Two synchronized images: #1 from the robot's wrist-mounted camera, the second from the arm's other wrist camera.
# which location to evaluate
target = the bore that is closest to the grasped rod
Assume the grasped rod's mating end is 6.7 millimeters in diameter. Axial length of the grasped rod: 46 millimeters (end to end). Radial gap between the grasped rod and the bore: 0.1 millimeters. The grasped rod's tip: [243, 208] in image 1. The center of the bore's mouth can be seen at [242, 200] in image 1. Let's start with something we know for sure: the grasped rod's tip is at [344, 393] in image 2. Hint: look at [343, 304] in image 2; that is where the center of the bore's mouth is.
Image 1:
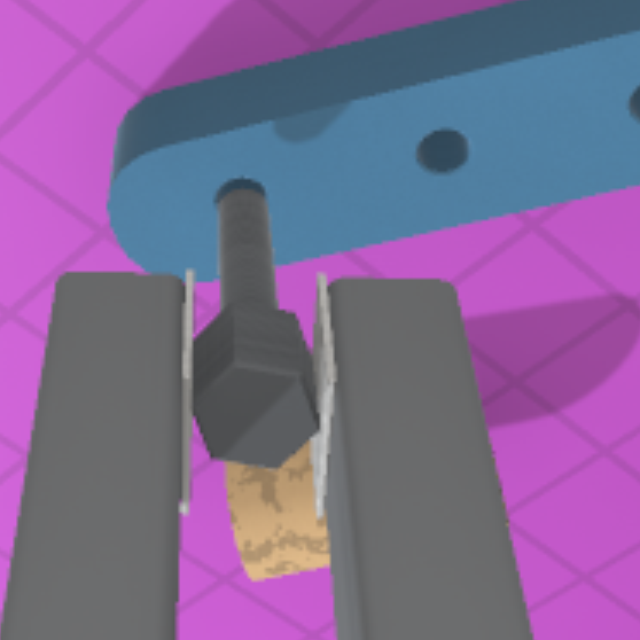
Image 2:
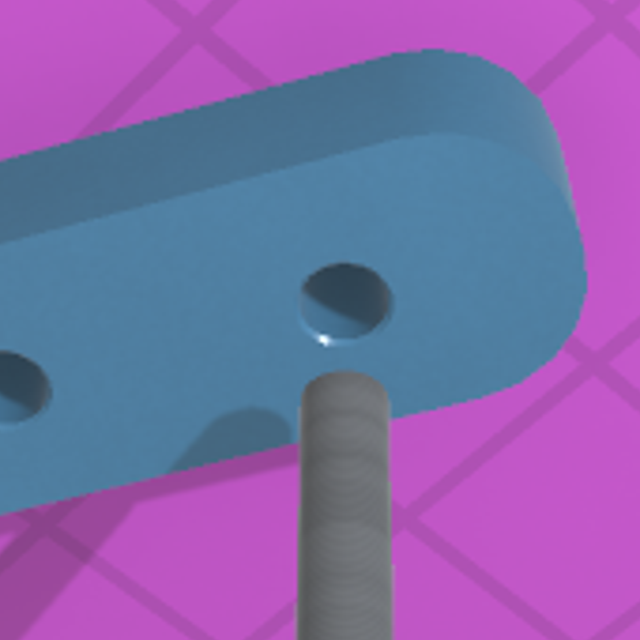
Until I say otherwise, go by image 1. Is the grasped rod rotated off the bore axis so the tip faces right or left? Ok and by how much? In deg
1° left
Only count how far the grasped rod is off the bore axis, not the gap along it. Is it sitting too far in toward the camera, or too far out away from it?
Too far in toward the camera
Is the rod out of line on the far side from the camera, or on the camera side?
On the camera side, 4 mm.
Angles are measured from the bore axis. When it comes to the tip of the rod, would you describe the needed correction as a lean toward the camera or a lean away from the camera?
Toward
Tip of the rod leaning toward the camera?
No
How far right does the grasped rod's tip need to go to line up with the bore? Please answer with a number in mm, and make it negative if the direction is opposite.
0
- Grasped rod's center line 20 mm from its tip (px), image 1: [247, 286]
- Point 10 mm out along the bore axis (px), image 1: [243, 246]
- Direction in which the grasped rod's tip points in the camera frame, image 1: [0.01, -0.32, 0.95]
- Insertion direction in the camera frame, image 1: [0.03, -0.50, 0.87]
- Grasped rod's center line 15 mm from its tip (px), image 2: [344, 544]
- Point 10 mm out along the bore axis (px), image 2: [346, 376]
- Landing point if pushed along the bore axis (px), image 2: [342, 345]
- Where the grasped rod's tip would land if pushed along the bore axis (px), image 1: [242, 177]
